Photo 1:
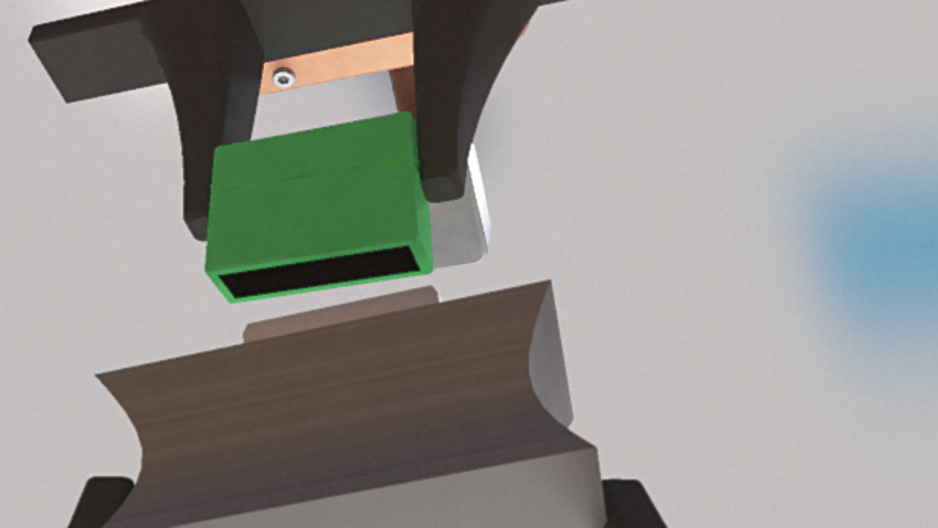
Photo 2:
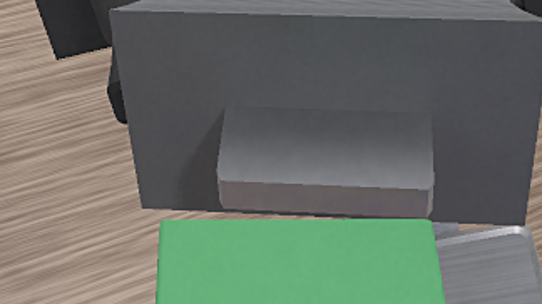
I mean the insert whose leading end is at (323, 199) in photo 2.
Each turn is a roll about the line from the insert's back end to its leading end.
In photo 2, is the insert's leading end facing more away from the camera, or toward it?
Toward
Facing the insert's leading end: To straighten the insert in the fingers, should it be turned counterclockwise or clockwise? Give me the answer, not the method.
Counterclockwise
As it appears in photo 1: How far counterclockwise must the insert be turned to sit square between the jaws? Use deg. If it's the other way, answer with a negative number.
-15
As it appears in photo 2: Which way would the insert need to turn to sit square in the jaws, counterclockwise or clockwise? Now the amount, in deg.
15° counterclockwise
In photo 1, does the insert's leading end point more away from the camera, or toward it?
Away
